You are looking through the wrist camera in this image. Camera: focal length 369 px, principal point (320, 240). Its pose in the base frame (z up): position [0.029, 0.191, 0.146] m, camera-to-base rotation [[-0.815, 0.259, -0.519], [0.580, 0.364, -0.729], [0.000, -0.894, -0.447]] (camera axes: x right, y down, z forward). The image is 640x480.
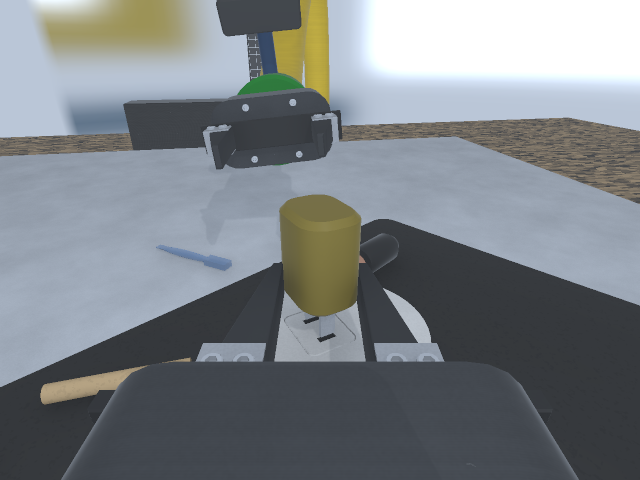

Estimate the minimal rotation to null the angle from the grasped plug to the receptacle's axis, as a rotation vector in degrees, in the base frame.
[0, 0, 0]

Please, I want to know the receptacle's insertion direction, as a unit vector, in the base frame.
[0.00, 0.00, -1.00]

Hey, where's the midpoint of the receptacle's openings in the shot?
(318, 328)

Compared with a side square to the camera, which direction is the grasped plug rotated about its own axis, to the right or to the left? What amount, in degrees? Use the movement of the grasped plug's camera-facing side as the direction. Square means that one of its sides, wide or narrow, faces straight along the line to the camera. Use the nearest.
right, 29°

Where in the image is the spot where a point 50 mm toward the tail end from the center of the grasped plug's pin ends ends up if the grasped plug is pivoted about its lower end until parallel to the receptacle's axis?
(319, 214)

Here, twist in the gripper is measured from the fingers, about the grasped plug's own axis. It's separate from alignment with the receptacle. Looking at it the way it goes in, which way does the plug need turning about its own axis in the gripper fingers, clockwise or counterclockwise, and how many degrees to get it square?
29° clockwise

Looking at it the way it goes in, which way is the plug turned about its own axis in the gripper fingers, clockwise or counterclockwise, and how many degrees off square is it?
29° counterclockwise

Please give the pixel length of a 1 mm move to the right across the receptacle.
2.4

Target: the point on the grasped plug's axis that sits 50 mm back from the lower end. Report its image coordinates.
(319, 213)

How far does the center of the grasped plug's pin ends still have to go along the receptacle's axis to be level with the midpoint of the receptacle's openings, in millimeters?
1 mm

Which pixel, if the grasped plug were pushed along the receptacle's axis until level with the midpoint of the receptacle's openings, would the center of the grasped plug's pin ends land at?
(319, 328)

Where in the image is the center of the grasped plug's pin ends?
(319, 325)
